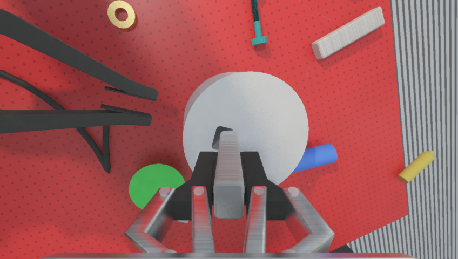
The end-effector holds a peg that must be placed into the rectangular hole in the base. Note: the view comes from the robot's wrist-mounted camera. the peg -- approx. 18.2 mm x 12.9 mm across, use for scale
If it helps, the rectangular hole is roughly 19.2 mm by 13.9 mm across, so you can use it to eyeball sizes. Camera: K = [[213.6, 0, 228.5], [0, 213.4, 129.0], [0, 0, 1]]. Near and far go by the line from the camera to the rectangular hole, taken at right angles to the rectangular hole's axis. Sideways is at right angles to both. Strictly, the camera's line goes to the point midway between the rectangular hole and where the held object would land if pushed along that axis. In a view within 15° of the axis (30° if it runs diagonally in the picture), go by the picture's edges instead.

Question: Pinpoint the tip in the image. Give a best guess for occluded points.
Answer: (229, 142)
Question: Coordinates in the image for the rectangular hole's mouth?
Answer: (222, 139)
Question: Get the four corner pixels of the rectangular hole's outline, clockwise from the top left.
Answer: (217, 125), (234, 129), (227, 152), (210, 148)
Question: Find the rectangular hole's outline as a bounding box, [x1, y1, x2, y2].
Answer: [210, 125, 234, 152]
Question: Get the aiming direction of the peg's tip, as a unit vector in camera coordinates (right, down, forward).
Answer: [0.00, -0.28, 0.96]
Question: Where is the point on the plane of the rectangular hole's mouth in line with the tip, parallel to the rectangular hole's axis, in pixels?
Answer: (227, 140)
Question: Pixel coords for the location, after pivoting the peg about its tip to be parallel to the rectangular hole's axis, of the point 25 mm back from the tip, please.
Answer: (236, 153)
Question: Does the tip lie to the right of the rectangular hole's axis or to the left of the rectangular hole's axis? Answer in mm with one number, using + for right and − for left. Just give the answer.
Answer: 3
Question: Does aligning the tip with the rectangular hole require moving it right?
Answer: no
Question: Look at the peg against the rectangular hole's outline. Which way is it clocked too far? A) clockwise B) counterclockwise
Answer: B
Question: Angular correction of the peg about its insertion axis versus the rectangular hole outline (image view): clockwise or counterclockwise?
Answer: clockwise
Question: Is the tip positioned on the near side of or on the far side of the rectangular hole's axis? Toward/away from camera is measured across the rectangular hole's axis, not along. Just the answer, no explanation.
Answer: far side
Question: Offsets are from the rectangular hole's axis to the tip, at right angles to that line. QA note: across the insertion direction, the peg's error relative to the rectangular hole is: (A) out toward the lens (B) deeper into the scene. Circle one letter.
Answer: B
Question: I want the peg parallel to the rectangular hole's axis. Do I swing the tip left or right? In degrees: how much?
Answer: left, 11°
